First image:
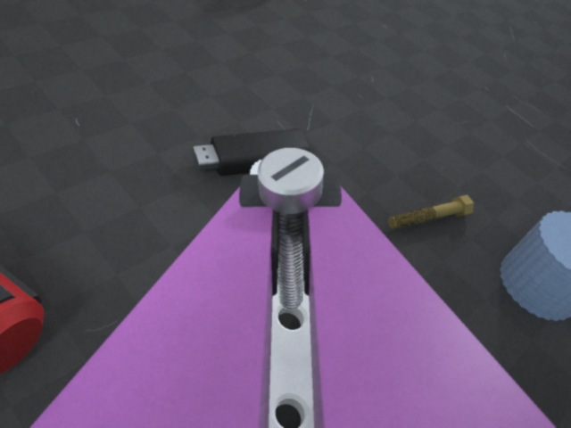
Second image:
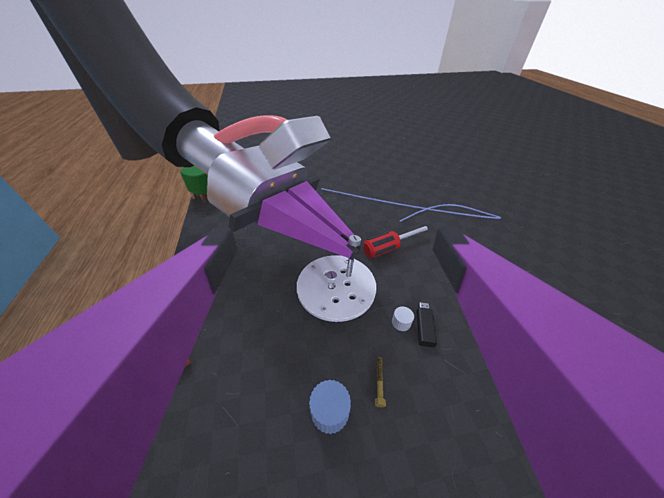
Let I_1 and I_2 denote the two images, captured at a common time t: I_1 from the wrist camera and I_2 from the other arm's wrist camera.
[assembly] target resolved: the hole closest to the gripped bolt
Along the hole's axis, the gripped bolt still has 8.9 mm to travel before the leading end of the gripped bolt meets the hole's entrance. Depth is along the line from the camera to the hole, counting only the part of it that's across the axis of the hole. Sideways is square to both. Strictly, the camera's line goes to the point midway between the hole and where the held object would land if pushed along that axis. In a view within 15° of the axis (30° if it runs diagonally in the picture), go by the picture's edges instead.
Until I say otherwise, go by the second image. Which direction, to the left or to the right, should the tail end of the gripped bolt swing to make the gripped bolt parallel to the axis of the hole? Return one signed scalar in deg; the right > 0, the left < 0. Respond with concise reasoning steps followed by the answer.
Tip at x=348, y=275
30 mm back along its center line: x=352, y=251
If it were straight, that would be at x=350, y=255
The difference has a component of 2.3 px to the right
At about 1.06 px/mm, that's 2.3 / 1.06 = 2.2 mm
Its tail end leans asin(2.2 / 30) = 4° that way, so its tip points to the left
Final answer: -4
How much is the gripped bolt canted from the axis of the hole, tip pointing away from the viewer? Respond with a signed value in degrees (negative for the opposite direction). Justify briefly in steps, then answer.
If it were straight, the gripped bolt would be seen about 39° from end-on
It's seen about 51° from end-on
Its tail end leans 51 - 39 = 12° away from the viewer, so its tip points toward the viewer
Final answer: -12
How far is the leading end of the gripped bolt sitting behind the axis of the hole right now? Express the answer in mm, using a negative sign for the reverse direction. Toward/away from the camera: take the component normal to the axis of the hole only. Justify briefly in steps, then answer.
The second image: tip at x=348, y=275, hole at x=347, y=282
The first image: tip at x=290, y=299, hole at x=291, y=316
Let g be the gap along the axis, d the offset away from the second image's camera, and s the offset to the right in the second image
s ≈ 0.3 mm
In the second image it looks 7.2 mm out along the axis: 0.62 g + 0.79 d = 7.2
In the first image it looks 3.5 mm out along the axis: 0.52 g - 0.62 d + 0.59 s = 3.5
Solving: g = 8.9 mm, d = 2.1 mm
Final answer: +2.1
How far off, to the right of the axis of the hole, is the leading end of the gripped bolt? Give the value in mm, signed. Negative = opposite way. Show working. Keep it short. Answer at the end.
Tip at x=348, y=275, hole at x=347, y=282
Gap along the axis ≈ 8.9 mm
Pushed straight in, it lands at x=348, y=281
Its miss has a component of 0.3 px to the right
Scale that way ≈ 0.96 px/mm
Offset = 0.3 / 0.96 = 0.3 mm
Final answer: +0.3
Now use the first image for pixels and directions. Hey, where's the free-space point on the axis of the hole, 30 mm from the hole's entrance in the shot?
x=322, y=248
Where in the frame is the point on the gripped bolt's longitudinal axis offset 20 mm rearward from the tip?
x=290, y=252
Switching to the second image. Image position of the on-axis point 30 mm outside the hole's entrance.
x=349, y=263
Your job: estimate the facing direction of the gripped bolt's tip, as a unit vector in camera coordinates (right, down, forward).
[-0.10, 0.83, 0.55]
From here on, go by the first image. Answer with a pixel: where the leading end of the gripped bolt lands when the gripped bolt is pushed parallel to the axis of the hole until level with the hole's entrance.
x=283, y=317
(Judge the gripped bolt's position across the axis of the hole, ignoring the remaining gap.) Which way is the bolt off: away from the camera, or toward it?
toward
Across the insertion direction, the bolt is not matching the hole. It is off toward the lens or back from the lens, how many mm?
Toward the lens, 1.3 mm.
